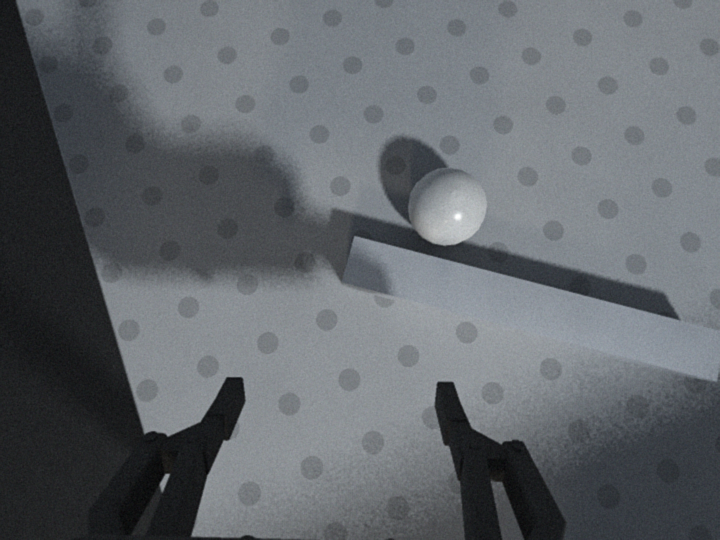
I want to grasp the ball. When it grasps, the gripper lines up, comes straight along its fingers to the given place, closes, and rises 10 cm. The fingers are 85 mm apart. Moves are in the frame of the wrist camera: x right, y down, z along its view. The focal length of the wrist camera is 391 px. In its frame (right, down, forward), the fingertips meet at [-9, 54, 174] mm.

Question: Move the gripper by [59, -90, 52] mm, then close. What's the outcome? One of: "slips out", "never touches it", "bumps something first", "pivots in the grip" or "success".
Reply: success
